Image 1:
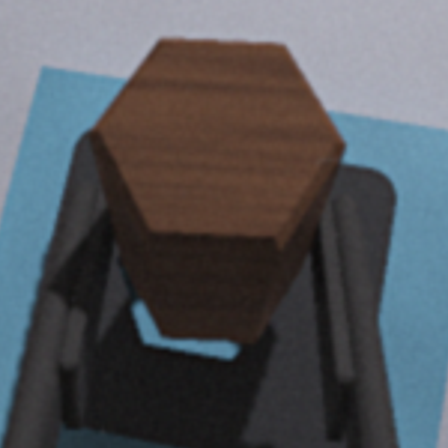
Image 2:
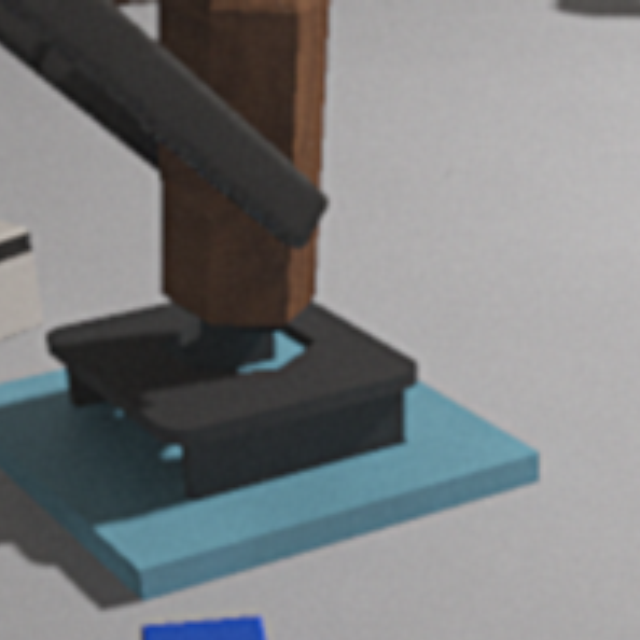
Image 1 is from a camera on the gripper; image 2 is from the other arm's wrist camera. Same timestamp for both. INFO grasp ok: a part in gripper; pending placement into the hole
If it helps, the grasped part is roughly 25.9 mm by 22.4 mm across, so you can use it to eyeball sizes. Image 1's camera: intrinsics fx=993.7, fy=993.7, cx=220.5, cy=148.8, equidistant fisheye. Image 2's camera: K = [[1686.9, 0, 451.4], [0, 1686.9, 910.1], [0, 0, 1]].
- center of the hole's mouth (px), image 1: (201, 275)
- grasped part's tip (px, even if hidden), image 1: (211, 266)
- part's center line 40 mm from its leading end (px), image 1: (216, 163)
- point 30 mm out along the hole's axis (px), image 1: (181, 223)
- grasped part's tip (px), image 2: (239, 301)
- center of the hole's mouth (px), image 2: (236, 343)
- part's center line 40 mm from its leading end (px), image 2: (244, 39)
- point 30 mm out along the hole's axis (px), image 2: (221, 156)
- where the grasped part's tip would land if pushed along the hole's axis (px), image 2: (242, 347)
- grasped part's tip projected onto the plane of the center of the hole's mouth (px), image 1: (215, 277)
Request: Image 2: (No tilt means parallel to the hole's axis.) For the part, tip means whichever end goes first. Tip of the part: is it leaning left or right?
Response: Left.
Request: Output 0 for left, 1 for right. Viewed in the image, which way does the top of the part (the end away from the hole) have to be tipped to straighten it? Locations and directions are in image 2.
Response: 0
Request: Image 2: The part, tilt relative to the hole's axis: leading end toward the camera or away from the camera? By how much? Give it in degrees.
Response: away, 2.0°
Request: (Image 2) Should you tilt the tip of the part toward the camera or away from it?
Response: toward
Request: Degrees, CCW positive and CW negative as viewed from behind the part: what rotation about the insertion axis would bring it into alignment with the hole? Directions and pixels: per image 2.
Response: -8.6°
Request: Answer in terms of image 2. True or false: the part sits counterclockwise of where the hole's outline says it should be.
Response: True.
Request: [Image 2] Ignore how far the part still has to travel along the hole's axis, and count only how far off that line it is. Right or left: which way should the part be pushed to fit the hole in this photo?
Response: It should be pushed to the left.
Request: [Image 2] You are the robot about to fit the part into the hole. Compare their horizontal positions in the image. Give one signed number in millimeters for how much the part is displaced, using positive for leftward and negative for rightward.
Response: -0.9 mm
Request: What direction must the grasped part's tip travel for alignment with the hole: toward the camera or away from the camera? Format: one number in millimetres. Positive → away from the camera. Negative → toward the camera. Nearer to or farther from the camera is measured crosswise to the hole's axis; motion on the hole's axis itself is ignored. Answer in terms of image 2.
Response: 1.9
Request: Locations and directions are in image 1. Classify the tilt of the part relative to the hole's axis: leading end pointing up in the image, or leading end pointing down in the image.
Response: down
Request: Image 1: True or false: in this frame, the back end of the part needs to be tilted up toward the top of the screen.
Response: False
